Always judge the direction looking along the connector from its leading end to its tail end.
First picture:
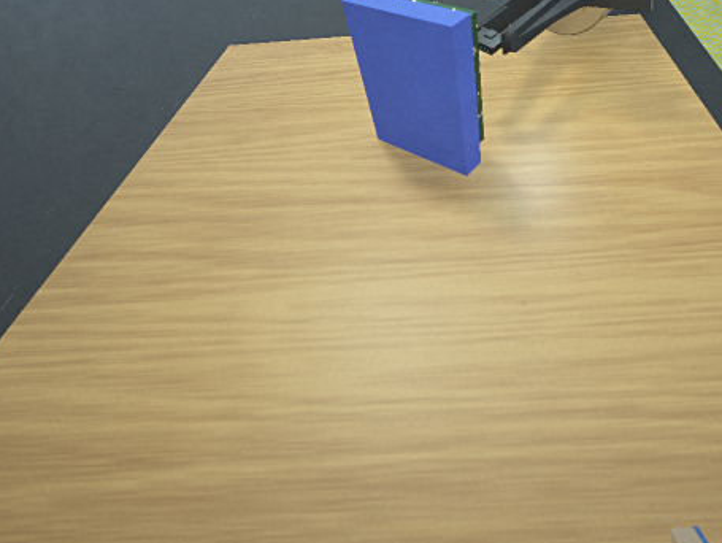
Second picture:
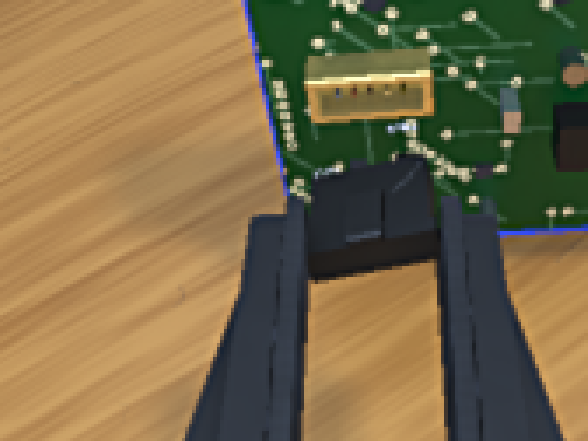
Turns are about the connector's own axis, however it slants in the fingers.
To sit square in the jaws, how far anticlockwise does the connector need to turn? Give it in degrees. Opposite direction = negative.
16.2
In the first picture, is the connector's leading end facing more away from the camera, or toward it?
Toward
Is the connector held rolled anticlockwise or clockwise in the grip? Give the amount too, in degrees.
Clockwise, 16.2 degrees
